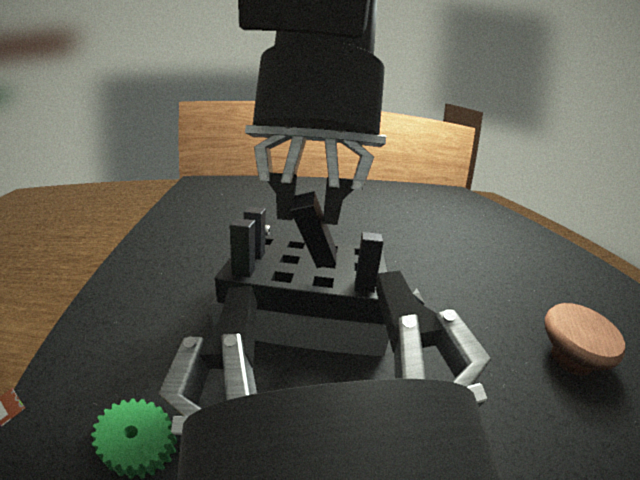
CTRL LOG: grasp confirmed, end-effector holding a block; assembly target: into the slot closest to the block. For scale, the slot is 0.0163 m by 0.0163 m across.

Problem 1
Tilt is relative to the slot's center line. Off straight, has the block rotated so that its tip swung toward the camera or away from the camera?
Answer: Away from the camera

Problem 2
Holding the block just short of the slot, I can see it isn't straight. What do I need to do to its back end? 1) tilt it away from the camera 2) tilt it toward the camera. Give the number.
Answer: 1

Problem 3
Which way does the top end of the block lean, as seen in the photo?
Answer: Left

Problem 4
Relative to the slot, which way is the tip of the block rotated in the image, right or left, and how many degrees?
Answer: Right, 19 degrees

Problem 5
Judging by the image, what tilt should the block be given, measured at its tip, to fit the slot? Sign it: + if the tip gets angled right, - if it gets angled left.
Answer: -19°
